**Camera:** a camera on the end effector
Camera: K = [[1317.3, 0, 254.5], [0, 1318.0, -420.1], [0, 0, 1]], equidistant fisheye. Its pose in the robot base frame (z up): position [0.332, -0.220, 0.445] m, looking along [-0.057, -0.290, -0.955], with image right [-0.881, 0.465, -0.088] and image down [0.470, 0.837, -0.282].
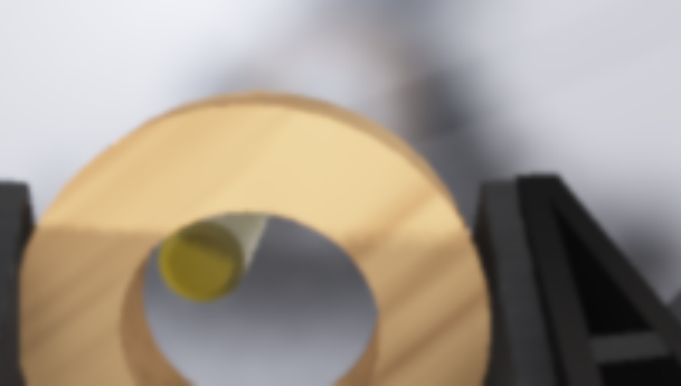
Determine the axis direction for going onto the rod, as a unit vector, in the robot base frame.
[0.00, 0.00, -1.00]
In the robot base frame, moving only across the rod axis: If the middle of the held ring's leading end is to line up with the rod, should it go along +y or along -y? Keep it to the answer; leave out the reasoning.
-y
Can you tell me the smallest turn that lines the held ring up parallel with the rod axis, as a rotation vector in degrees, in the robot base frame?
[0, 0, 0]
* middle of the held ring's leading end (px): (260, 297)
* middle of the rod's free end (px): (200, 263)
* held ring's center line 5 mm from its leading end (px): (254, 317)
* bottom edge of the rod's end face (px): (200, 293)
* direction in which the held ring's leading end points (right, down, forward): [0.08, 0.28, 0.96]
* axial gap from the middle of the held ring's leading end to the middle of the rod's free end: 10 mm
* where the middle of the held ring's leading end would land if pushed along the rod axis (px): (271, 264)
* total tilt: 0 deg
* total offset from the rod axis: 5 mm
